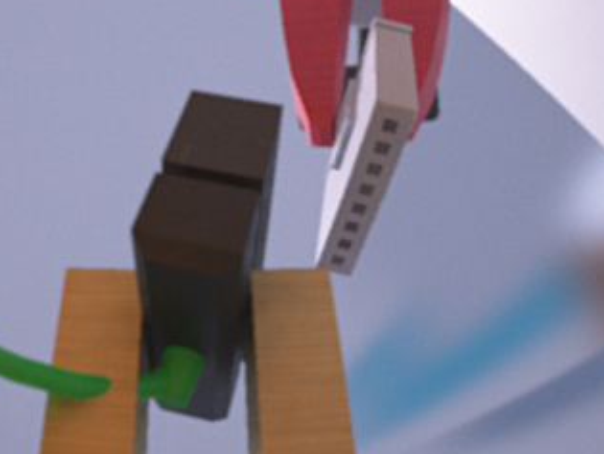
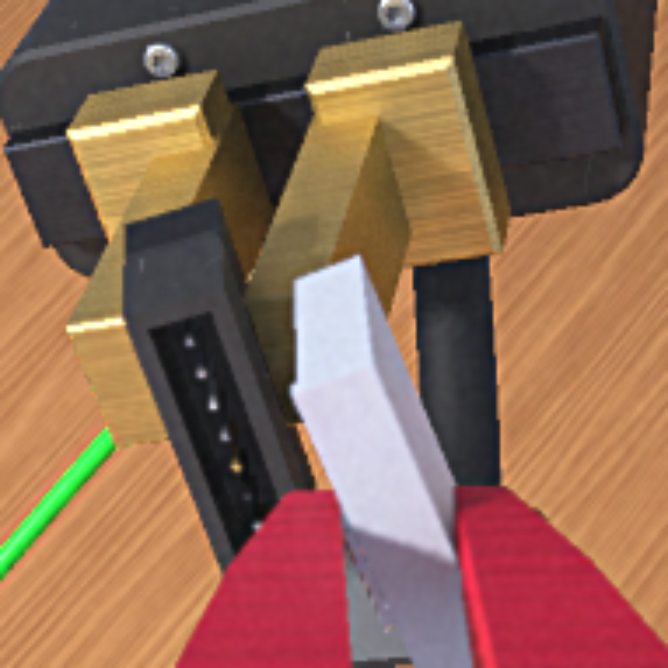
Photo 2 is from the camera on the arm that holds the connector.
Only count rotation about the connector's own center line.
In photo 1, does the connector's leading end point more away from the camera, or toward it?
toward

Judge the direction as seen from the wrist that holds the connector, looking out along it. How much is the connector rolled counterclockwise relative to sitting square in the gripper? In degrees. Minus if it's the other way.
+20.5

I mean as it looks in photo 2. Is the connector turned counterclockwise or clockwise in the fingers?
counterclockwise

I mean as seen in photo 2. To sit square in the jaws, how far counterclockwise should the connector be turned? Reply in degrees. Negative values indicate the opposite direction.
-20.5

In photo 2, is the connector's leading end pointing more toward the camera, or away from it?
away
